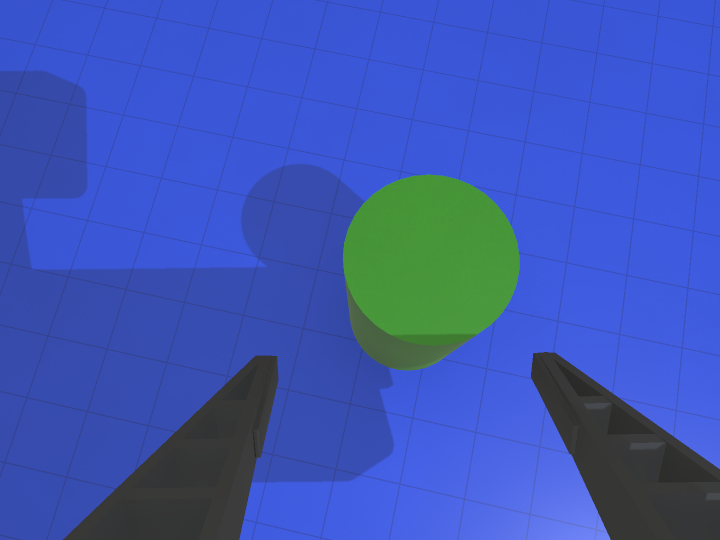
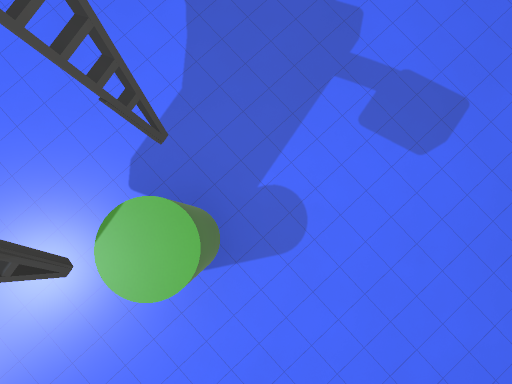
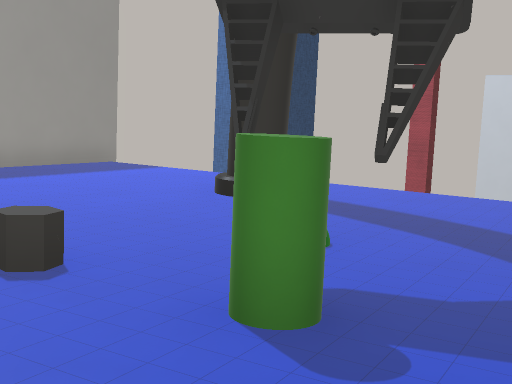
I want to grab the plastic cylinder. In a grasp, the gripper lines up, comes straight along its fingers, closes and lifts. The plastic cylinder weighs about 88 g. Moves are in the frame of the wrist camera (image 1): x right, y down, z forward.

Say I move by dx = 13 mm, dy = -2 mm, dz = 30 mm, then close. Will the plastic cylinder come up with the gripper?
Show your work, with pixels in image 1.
Open fingertips: (338, 344) and (548, 342)
Their height above the table: 40 mm
Way in: clear.
The fingers overlap it by 12 mm from their tips.
They meet a corner or a slope.
That's too steep for friction to hold.
Answer: No.

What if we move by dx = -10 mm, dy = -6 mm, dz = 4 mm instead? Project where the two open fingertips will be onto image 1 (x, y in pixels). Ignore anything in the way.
(236, 339) and (483, 336)

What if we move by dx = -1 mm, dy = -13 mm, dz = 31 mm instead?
(289, 303) and (497, 301)

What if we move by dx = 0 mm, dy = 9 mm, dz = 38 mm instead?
(295, 376) and (495, 374)

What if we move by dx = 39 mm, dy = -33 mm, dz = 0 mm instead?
(446, 226) and (700, 223)

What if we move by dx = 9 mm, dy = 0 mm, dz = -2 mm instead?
(314, 368) and (571, 365)
